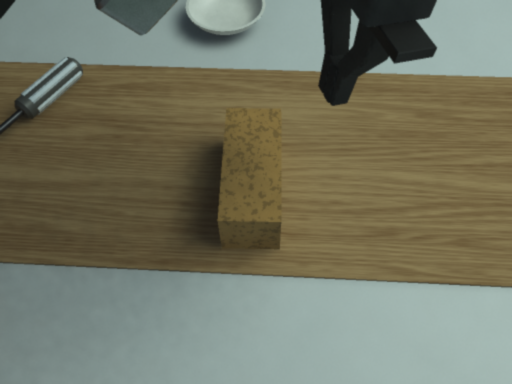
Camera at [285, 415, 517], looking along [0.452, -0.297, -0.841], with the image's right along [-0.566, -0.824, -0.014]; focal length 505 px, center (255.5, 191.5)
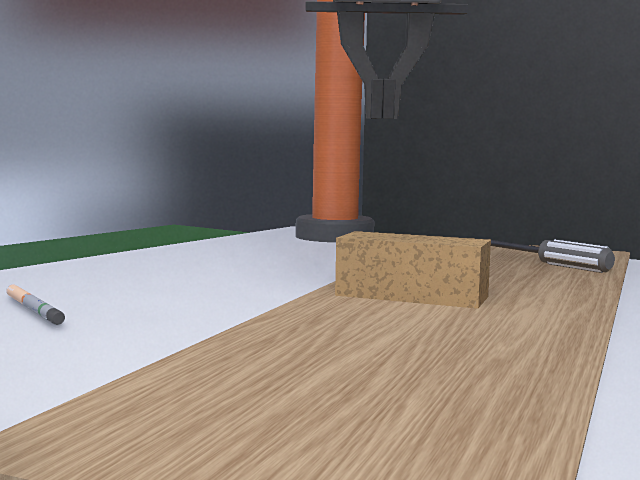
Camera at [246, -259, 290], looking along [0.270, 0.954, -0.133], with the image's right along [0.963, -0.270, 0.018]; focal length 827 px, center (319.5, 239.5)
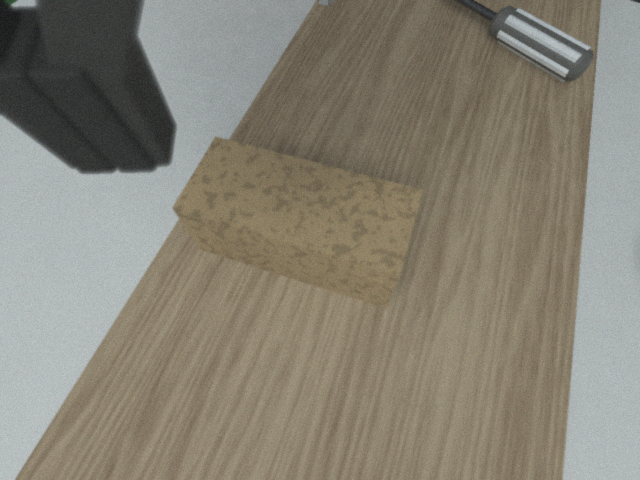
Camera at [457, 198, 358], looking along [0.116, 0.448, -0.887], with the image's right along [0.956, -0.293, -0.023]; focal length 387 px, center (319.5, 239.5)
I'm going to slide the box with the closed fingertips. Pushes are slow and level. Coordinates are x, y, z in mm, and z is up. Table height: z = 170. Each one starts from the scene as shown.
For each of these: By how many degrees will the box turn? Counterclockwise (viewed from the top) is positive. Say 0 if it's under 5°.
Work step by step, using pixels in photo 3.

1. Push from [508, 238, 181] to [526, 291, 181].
Center of mass: [301, 222]
Path: [408, 314] to [400, 210]
Looking along the push, its line passes 52 mm right of the center of mass.
Pushing on the right turns it counterclockwise.
Answer: 39

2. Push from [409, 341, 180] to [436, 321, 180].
Center of mass: [301, 222]
Path: [169, 194] to [223, 210]
The line of the push goes through the center of mass.
That leaves almost no lever to turn it.
Answer: 0
